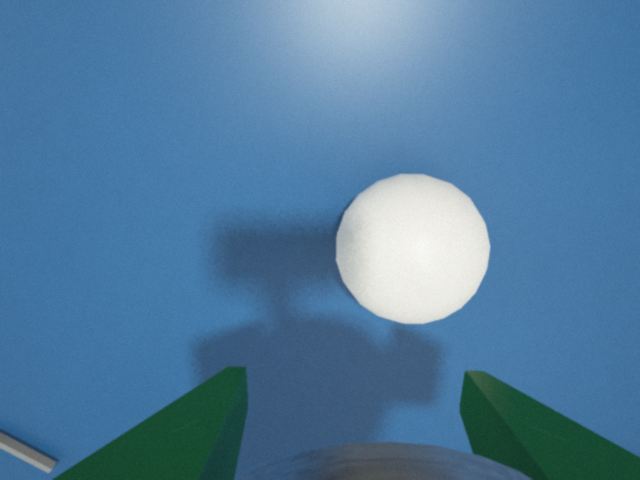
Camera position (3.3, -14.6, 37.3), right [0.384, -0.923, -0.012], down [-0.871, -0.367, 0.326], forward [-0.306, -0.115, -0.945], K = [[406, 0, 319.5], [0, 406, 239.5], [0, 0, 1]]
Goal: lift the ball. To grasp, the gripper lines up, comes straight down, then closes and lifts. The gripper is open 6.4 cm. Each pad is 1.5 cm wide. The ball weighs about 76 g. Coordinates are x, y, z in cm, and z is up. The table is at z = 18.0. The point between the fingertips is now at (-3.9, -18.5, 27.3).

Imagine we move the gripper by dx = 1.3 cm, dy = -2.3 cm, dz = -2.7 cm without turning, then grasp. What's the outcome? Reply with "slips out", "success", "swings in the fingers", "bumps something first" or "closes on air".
closes on air
